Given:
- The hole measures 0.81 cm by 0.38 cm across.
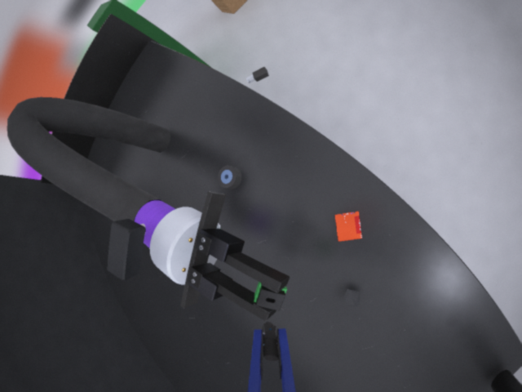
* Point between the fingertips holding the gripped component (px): (270, 335)

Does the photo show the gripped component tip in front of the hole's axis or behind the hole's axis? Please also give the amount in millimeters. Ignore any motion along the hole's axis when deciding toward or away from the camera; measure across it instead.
7.8 mm behind

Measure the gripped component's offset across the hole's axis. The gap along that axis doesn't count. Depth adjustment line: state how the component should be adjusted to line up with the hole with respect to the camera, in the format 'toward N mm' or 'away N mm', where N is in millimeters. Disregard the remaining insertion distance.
toward 7.8 mm

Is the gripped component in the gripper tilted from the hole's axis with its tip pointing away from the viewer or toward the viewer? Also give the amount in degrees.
3.8° away
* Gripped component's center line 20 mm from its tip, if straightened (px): (269, 338)
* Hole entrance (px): (270, 300)

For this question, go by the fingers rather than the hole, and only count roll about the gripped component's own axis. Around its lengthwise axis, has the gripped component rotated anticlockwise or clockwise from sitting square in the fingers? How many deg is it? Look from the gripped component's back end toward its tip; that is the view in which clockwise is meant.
Hard to tell from this view: somewhere between 37.0° clockwise and 3.0° clockwise. A closer look or another angle would help.
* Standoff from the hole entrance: 21.1 mm

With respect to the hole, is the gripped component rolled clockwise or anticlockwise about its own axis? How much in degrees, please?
Unclear from this view: somewhere between 8.0° clockwise and 26.0° anticlockwise. I'd look again from closer, or from another side.
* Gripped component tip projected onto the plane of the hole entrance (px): (268, 308)
